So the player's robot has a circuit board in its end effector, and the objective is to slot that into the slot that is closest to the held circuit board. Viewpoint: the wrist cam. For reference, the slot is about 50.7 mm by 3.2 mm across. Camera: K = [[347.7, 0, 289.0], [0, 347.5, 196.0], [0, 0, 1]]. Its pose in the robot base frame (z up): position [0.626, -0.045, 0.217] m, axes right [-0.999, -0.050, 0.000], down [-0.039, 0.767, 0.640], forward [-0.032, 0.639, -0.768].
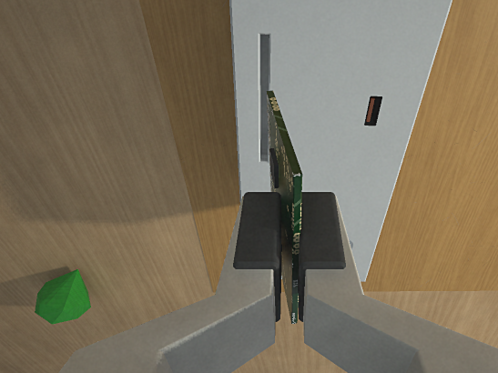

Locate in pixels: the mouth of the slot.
(264, 106)
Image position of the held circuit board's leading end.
(272, 172)
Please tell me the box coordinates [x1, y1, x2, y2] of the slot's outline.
[259, 34, 269, 162]
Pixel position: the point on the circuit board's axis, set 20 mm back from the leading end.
(284, 221)
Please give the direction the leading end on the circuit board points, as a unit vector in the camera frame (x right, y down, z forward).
[-0.18, -0.65, 0.74]
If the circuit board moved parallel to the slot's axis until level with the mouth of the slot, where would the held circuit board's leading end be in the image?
(276, 107)
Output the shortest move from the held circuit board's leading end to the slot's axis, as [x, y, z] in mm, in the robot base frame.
[4.8, -0.1, 0.0]
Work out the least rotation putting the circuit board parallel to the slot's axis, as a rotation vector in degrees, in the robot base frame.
[1, 11, 0]
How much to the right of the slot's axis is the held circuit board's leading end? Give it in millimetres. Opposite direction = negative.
4.8
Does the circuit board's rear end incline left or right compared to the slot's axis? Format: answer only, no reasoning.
right
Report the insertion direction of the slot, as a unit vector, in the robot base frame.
[0.00, 0.00, -1.00]
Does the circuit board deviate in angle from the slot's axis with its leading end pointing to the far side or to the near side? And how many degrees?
0 degrees
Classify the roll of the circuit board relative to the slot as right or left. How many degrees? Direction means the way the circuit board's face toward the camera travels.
3 degrees left
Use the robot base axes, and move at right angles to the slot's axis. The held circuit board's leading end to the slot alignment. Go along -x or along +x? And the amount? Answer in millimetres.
4.8 mm +x
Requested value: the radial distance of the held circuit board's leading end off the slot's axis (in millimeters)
4.8
